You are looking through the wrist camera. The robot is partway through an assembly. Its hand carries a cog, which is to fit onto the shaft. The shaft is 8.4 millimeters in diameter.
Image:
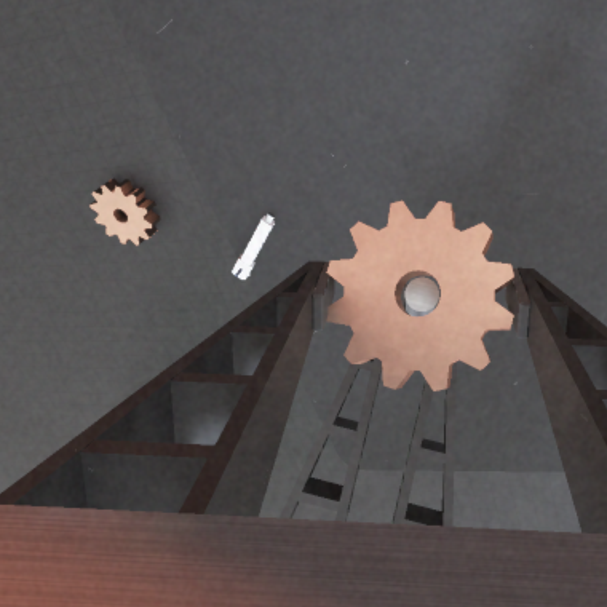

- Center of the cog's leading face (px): (422, 296)
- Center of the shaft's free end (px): (422, 294)
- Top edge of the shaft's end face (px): (421, 277)
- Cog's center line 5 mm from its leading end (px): (420, 295)
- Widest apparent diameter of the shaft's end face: 34 px
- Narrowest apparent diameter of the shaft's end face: 34 px
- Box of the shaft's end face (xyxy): [405, 277, 439, 311]
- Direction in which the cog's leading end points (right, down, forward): [0.17, 0.18, 0.97]
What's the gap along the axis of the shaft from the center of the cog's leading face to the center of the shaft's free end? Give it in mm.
Hard to tell from nearly end-on: roughly 5 to 23 mm. A look from the side would settle it.
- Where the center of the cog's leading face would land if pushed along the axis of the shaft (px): (421, 300)
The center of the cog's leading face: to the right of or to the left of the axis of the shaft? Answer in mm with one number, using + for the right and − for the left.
0
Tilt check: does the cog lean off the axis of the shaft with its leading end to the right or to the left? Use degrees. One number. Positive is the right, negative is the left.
7.8
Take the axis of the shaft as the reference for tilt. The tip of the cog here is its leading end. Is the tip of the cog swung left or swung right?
It's swung right.
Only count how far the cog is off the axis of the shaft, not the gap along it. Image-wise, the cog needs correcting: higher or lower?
Higher
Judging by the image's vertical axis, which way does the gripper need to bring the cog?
Up
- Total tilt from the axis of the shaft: 7.8°
